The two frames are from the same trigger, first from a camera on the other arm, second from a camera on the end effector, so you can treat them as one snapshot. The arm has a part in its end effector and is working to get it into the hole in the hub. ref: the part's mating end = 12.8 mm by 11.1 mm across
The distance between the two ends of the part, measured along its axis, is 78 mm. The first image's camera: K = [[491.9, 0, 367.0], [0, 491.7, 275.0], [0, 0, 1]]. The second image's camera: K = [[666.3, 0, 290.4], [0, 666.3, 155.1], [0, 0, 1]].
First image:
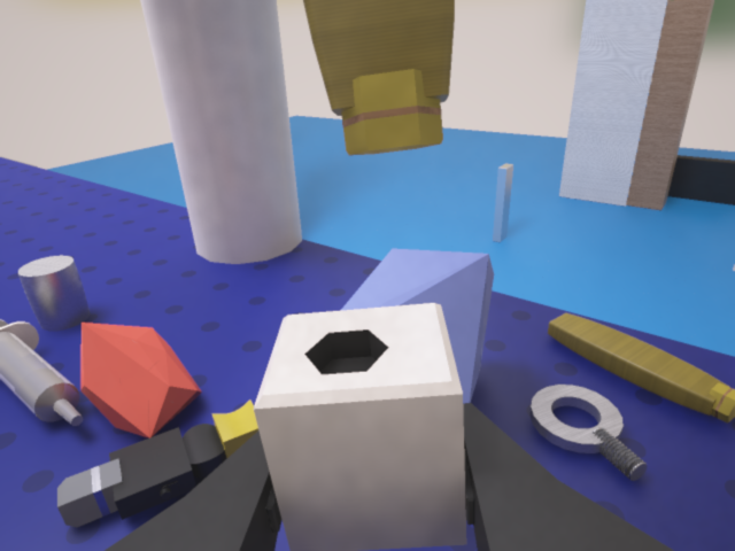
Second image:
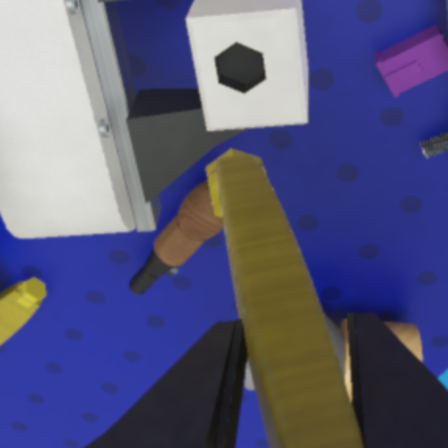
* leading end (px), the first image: (394, 149)
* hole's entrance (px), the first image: (346, 350)
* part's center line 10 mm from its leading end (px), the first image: (386, 69)
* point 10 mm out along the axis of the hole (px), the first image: (338, 295)
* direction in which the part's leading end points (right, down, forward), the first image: [0.12, 0.97, 0.19]
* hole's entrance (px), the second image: (240, 68)
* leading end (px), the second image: (234, 174)
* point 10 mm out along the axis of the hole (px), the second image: (236, 86)
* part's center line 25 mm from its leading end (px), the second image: (255, 246)
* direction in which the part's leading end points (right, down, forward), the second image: [-0.22, -0.47, 0.86]
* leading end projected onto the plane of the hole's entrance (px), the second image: (247, 106)
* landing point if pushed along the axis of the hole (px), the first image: (410, 344)
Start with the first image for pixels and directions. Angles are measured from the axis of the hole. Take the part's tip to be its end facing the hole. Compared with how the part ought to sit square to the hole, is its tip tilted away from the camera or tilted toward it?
Toward it
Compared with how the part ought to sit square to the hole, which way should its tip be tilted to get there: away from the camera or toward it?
Away from the camera
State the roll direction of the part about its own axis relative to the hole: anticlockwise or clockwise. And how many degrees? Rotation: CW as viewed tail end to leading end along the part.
clockwise, 2 degrees
